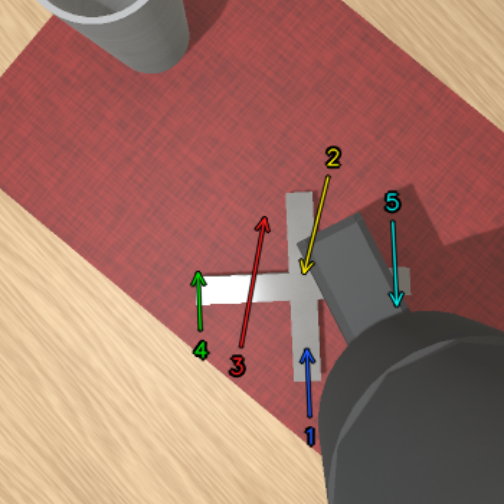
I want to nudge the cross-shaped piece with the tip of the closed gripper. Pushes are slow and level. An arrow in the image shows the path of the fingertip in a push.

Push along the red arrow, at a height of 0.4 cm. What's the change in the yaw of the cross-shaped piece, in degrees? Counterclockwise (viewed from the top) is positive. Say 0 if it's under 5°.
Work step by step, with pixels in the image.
The push goes from [241, 346] to [264, 218].
In the image, it goes mostly up.
The center of mass is at [302, 285].
The push's line passes left of the center of mass.
Pushing up, left of the center of mass, turns it clockwise.
Answer: -47
